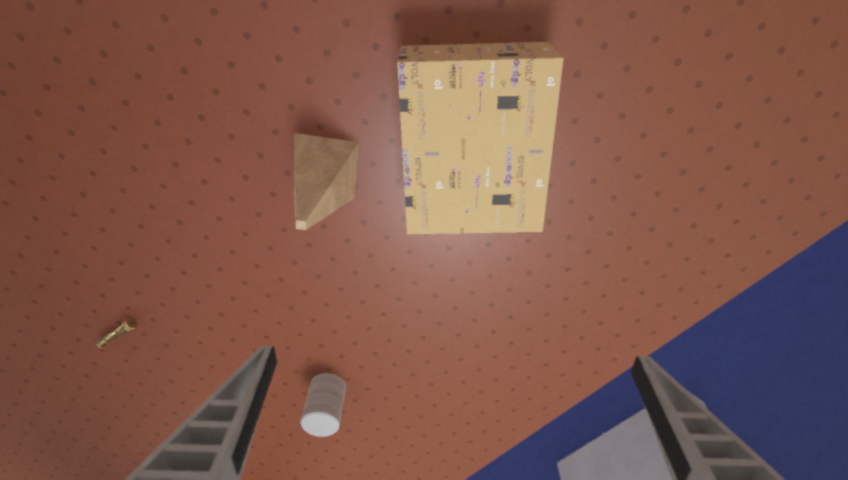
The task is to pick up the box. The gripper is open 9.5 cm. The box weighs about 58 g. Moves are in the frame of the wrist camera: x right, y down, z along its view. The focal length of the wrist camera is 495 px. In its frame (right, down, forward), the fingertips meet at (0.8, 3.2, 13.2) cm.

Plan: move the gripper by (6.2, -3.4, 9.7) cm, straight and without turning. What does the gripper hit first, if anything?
Nothing

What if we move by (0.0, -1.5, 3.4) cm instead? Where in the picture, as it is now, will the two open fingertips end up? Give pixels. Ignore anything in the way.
(306, 287) and (590, 295)

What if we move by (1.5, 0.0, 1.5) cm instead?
(343, 342) and (664, 351)
